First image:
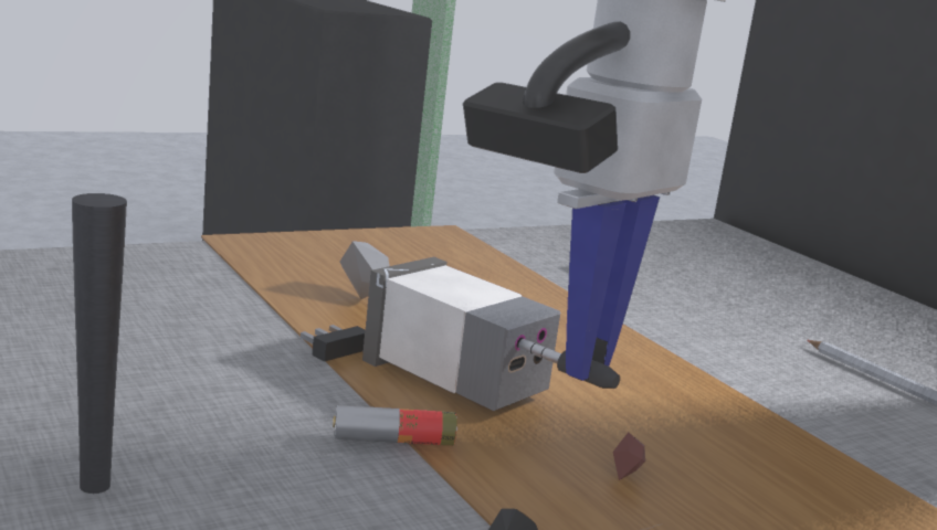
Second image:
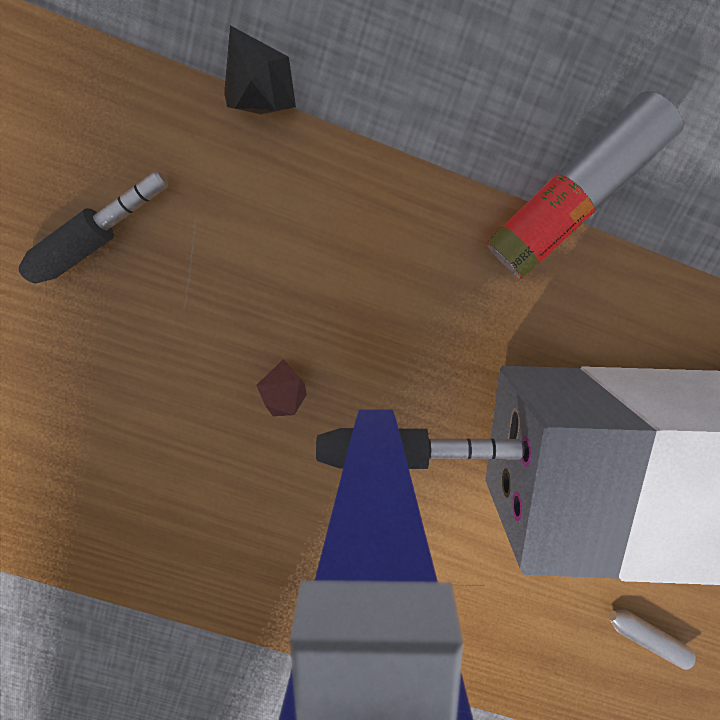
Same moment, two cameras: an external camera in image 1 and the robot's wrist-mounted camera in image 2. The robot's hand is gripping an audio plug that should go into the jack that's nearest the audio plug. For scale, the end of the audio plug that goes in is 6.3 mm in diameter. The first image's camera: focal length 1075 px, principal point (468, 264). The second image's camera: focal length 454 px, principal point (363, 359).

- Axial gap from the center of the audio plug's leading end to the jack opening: 1.2 mm
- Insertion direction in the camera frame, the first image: [-0.75, -0.28, 0.60]
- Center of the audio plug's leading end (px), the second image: (522, 449)
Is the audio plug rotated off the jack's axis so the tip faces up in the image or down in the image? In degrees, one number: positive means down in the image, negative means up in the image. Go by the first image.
+1
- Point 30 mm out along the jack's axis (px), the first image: (561, 360)
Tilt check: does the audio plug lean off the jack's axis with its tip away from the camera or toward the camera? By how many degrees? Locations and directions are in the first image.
Toward, 2°
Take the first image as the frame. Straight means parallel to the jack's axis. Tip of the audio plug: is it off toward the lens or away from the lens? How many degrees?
Toward the lens, 2°
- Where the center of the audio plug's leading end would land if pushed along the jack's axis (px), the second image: (526, 449)
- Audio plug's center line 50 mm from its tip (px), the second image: (364, 448)
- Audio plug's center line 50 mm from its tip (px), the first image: (593, 372)
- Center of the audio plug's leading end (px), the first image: (520, 343)
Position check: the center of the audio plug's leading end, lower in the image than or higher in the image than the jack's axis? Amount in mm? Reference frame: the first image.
Lower, 0.3 mm
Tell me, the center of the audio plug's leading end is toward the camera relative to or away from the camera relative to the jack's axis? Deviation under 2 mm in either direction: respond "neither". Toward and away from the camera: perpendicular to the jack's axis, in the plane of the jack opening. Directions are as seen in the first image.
neither
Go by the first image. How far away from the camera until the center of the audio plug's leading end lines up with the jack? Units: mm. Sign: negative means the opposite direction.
+0.7
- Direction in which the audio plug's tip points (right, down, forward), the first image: [-0.77, -0.28, 0.58]
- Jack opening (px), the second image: (525, 451)
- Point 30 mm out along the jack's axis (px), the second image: (430, 448)
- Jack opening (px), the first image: (520, 342)
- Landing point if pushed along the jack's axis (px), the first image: (519, 342)
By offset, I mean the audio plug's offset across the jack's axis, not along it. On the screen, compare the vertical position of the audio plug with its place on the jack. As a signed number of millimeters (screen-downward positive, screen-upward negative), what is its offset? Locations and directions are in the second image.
-0.7 mm
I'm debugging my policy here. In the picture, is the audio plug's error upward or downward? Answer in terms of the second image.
Upward
